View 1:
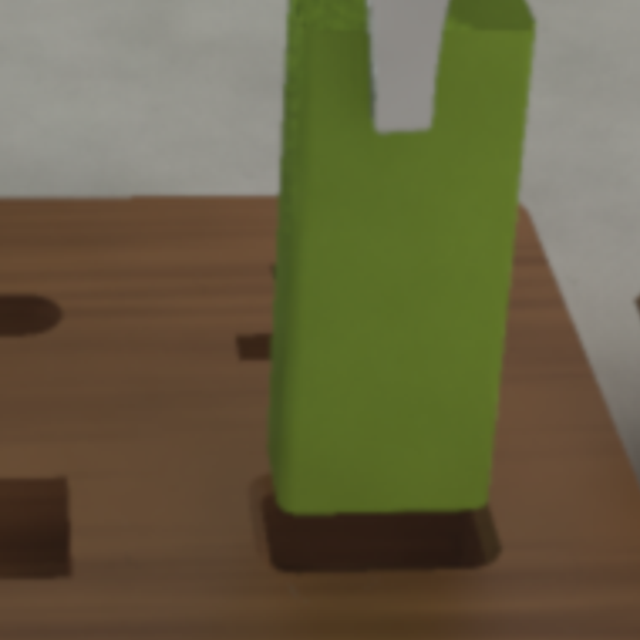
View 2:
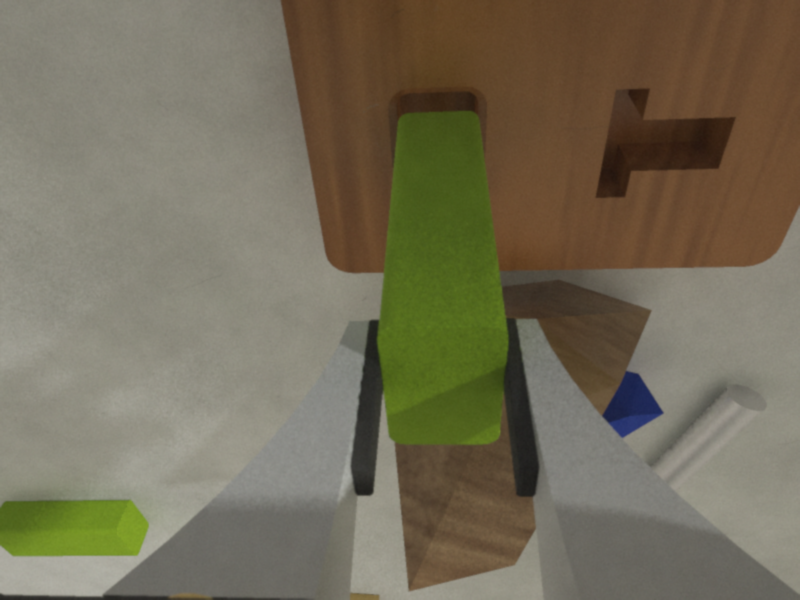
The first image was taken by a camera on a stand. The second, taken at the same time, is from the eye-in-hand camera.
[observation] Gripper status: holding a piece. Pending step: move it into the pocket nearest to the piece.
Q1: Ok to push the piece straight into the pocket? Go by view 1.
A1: Yes. It's lined up and straight, so push it straight in.
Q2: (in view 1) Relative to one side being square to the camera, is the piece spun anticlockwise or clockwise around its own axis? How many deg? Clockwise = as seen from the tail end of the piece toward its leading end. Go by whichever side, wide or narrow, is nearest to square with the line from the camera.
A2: anticlockwise, 10.4 degrees
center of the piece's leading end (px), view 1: (375, 472)
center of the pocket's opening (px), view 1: (372, 519)
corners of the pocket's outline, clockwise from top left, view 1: (258, 480), (465, 475), (491, 559), (273, 565)
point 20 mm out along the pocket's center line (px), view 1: (383, 383)
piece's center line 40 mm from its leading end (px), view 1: (396, 183)
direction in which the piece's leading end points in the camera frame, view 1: [-0.03, 0.87, 0.49]
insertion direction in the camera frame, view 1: [-0.04, 0.87, 0.50]
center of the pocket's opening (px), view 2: (438, 152)
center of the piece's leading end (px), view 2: (439, 167)
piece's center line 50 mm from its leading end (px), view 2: (441, 327)
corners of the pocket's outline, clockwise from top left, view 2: (395, 97), (479, 94), (475, 201), (402, 202)
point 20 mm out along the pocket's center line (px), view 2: (438, 200)
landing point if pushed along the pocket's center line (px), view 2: (439, 152)
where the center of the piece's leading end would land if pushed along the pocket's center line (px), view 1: (372, 518)
